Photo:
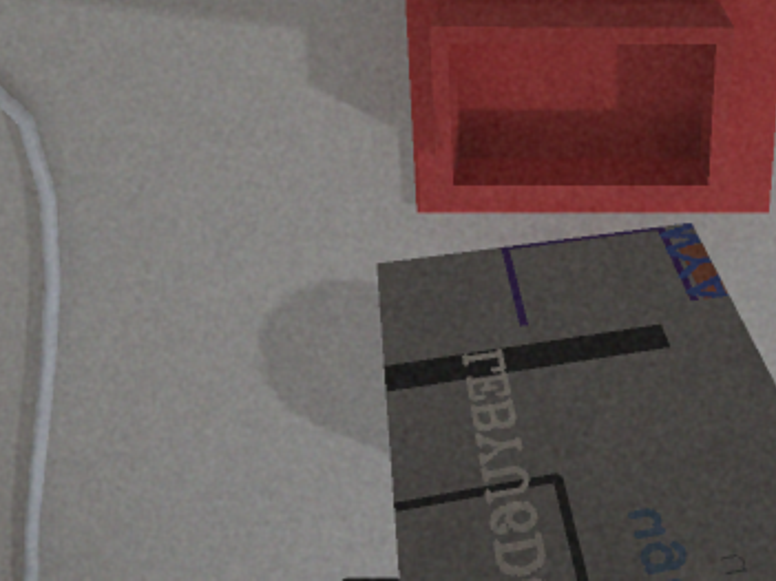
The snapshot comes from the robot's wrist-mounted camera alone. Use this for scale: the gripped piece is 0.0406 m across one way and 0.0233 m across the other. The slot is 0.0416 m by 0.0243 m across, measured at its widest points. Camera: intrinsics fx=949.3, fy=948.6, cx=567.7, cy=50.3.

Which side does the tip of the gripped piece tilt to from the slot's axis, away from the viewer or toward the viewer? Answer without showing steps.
Toward

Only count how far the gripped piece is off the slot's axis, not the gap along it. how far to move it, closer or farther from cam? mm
closer, 15.0 mm

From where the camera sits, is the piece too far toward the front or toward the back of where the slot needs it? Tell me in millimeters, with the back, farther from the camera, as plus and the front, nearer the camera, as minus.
+15.0 mm

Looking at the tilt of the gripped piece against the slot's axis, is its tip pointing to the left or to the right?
Left

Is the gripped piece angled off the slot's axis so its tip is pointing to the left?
Yes

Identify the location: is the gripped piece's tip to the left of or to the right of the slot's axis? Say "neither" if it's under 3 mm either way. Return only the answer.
Left

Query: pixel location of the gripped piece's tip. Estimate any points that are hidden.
(537, 307)

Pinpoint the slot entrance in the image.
(581, 116)

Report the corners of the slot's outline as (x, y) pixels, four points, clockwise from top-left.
(447, 43), (716, 43), (708, 185), (453, 185)

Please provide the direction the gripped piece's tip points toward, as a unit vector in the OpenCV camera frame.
[-0.22, -0.48, 0.85]

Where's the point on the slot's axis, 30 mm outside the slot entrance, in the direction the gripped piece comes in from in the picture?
(585, 204)

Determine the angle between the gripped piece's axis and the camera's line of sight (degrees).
45

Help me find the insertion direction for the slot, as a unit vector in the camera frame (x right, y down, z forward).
[0.00, -0.31, 0.95]

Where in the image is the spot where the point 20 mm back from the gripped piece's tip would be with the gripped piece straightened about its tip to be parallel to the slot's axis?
(533, 408)

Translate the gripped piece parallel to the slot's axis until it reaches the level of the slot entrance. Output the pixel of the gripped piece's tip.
(543, 201)

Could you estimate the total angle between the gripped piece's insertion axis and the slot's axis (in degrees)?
17
